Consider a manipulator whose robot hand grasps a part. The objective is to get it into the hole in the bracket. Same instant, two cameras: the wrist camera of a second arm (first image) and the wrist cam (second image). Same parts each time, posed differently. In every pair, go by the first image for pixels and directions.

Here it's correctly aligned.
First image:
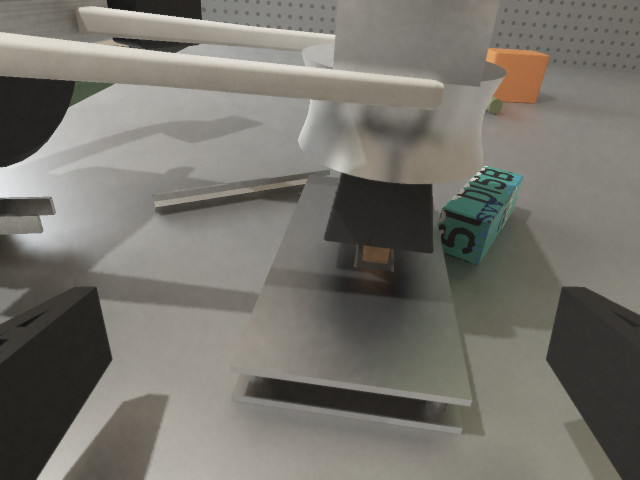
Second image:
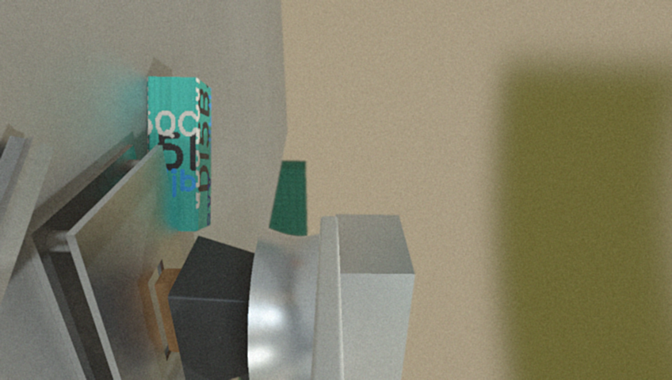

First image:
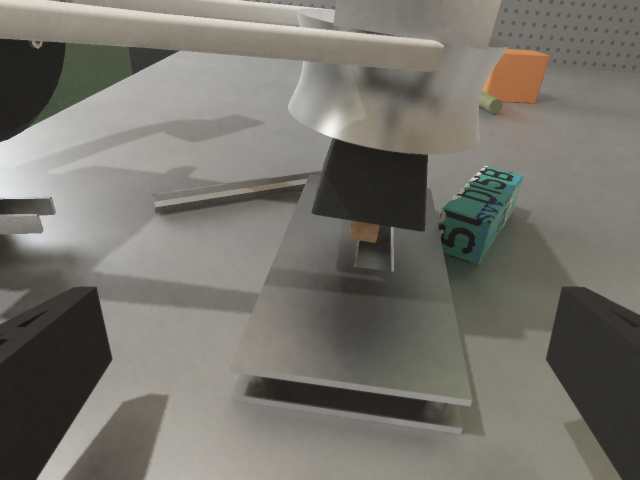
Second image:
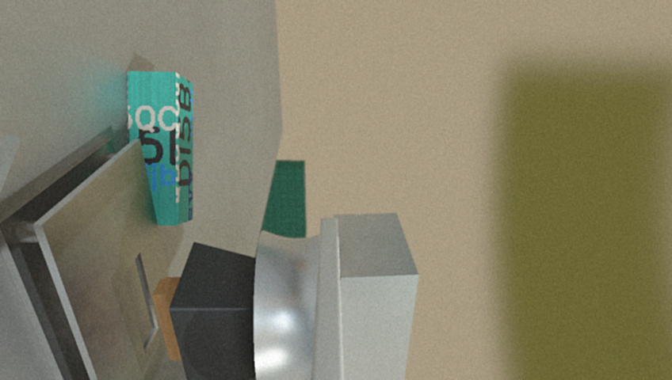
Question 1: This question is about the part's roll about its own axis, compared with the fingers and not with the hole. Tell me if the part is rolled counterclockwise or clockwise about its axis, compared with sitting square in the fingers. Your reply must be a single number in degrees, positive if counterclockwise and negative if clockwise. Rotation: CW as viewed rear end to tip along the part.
2

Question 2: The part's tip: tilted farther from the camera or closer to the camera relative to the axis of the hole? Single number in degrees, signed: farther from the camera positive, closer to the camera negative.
-1

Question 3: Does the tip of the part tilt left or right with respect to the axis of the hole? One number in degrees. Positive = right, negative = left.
-4

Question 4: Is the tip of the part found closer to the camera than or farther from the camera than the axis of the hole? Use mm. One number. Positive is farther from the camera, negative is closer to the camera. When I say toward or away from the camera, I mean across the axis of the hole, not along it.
-2.3

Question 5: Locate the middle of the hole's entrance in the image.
[375, 240]

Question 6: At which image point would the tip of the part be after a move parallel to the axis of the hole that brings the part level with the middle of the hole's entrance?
[360, 242]

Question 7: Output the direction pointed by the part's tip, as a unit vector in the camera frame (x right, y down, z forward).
[-0.14, 0.85, 0.51]
